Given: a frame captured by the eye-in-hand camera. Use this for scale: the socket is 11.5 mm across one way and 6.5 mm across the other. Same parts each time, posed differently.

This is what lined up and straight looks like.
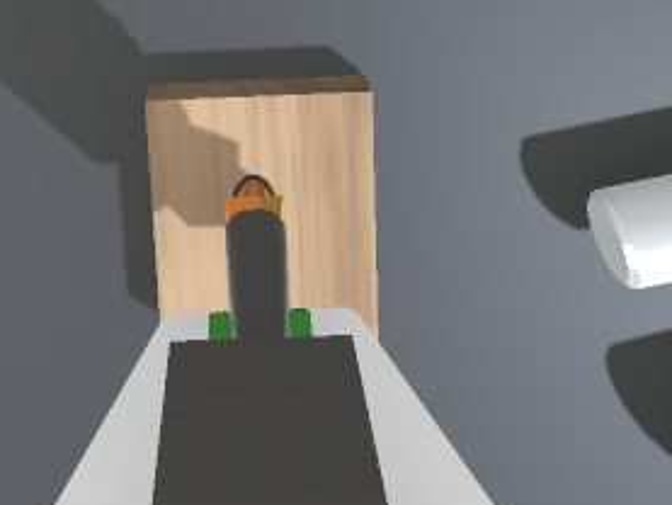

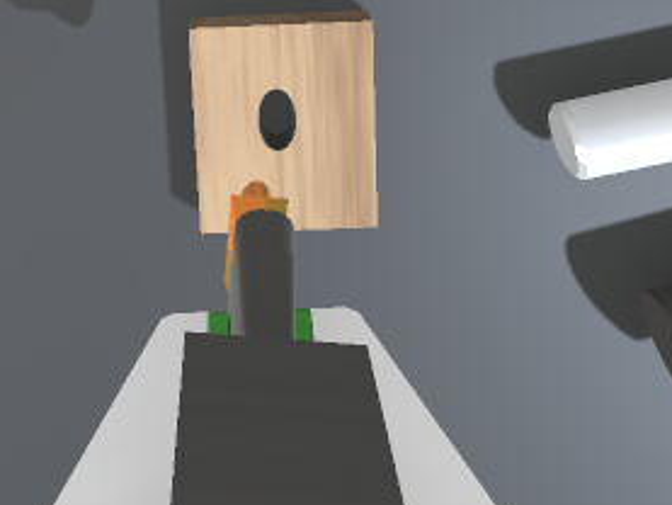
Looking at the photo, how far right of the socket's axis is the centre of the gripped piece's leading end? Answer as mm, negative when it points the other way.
-4.9
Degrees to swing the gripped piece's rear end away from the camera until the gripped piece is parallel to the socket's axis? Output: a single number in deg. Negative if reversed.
0
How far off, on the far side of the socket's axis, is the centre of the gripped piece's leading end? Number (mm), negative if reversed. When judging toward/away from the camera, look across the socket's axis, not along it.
1.0
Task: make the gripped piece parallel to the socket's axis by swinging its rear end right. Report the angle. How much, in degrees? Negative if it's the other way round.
0
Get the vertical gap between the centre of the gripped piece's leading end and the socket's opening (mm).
25.0 mm

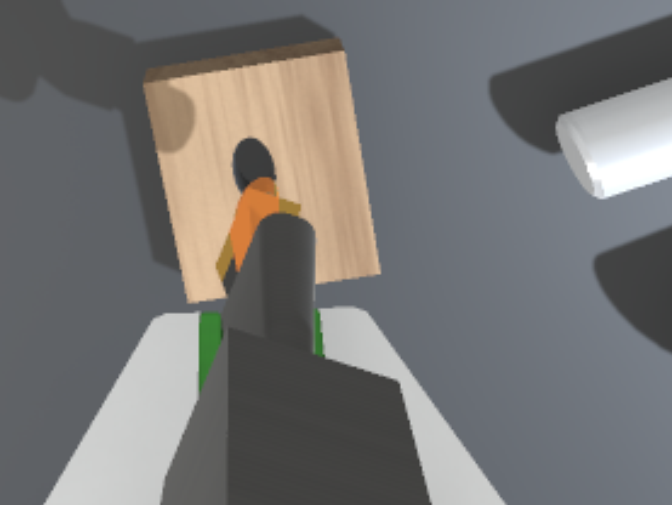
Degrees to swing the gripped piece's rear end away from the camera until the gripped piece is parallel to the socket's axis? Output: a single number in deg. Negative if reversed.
-2
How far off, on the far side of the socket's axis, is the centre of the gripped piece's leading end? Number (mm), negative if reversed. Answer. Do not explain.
-1.6
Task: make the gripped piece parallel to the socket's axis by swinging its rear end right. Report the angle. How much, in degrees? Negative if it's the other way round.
0
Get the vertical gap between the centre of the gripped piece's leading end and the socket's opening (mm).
11.7 mm

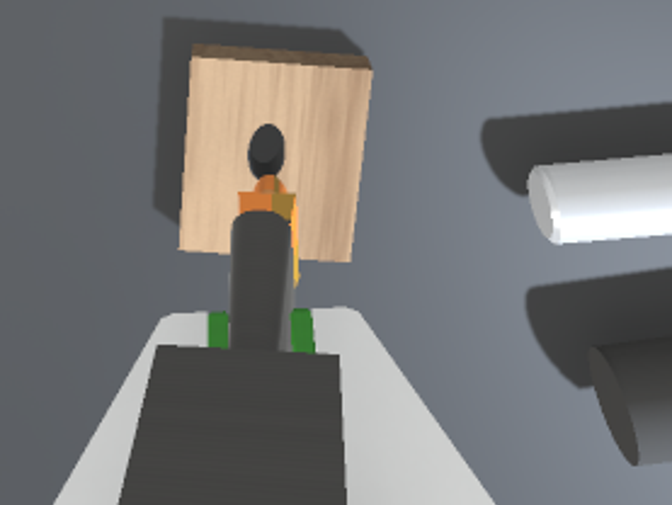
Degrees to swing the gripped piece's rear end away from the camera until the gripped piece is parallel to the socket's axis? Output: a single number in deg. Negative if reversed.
1
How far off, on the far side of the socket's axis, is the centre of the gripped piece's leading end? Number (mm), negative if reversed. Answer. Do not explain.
-8.4
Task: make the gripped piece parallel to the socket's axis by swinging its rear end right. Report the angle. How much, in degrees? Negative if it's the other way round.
6
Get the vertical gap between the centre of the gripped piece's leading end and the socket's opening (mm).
26.0 mm

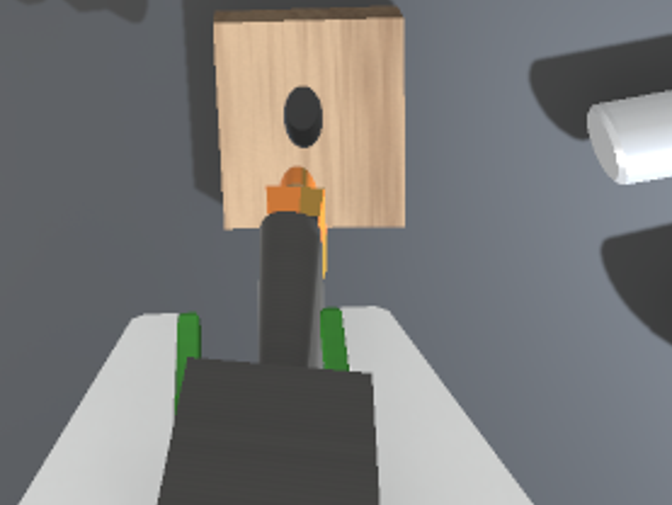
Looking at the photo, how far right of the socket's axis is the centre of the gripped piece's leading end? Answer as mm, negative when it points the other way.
-2.0
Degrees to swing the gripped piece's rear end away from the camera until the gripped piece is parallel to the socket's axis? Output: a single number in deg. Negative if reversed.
-5
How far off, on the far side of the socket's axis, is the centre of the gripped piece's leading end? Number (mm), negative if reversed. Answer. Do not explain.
-0.3
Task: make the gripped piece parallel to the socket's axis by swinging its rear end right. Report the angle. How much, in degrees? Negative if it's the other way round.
6
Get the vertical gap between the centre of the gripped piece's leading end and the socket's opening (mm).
22.2 mm

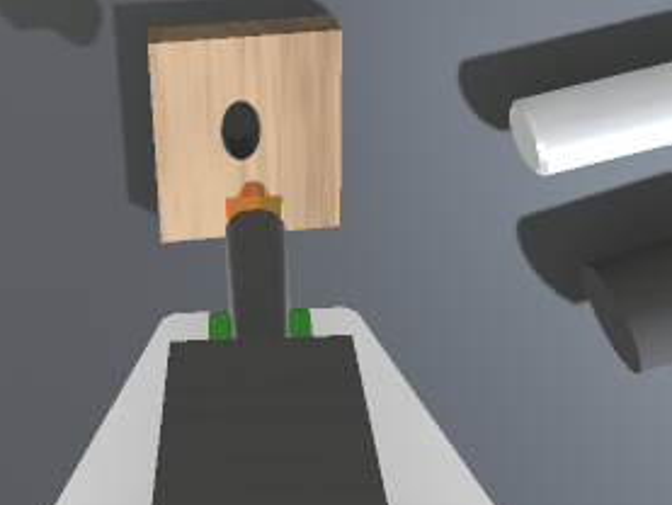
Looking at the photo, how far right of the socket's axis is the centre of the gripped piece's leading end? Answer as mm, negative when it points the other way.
-0.1
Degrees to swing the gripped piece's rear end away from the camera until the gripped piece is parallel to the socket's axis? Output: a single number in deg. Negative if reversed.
8
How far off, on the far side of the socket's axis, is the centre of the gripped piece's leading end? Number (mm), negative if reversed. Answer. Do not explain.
-0.2
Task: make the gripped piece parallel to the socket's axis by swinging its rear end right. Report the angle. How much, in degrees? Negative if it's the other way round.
4
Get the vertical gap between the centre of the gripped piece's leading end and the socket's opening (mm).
19.9 mm

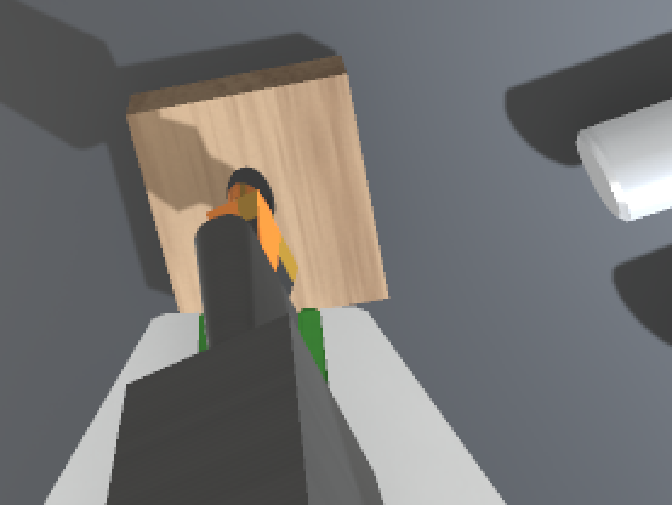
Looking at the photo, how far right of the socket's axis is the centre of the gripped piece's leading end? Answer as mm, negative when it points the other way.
0.0
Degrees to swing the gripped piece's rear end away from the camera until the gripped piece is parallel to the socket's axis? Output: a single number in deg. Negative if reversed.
6
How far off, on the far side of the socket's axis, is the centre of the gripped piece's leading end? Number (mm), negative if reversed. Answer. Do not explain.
-0.2
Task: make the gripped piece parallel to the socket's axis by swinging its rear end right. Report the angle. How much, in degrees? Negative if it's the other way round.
1
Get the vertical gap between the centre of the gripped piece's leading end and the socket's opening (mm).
2.7 mm

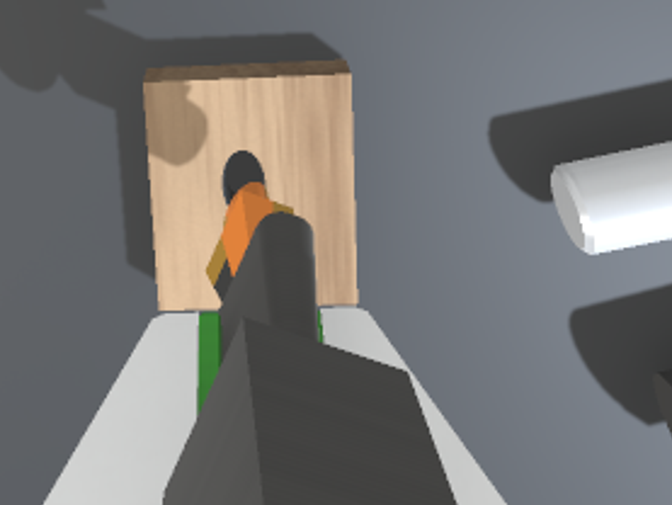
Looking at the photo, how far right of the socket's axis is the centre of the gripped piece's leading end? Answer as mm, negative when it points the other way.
0.2
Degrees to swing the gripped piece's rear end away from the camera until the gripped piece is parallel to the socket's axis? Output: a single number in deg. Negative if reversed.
0
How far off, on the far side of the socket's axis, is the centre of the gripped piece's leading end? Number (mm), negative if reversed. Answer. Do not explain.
-1.6
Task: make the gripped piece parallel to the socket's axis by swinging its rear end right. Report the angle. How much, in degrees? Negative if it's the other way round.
-4
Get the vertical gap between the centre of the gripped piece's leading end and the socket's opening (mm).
9.4 mm
